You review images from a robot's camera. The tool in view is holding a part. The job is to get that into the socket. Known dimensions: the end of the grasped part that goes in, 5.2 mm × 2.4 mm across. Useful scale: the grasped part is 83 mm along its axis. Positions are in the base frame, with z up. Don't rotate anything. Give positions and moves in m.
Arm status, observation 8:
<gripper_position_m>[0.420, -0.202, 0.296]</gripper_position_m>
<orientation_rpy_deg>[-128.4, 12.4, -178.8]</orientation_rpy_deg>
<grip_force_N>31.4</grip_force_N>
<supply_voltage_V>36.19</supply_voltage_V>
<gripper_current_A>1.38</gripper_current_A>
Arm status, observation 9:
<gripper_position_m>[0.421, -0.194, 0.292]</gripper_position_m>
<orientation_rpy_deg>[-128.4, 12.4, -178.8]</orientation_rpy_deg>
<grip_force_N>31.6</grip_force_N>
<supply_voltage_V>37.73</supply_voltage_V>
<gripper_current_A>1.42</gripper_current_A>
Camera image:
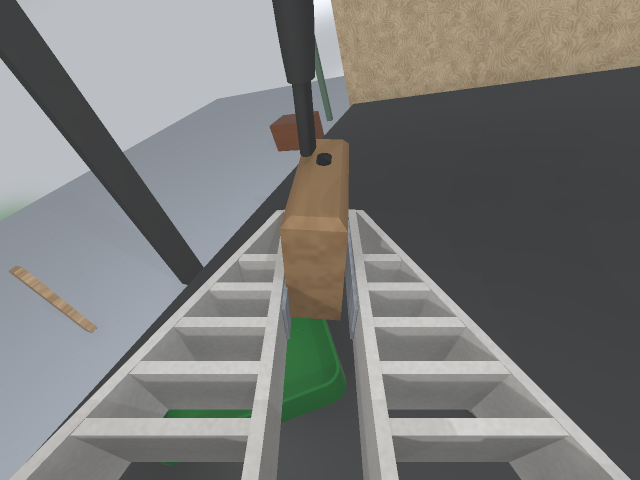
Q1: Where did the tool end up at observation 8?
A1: [0.420, -0.202, 0.296]
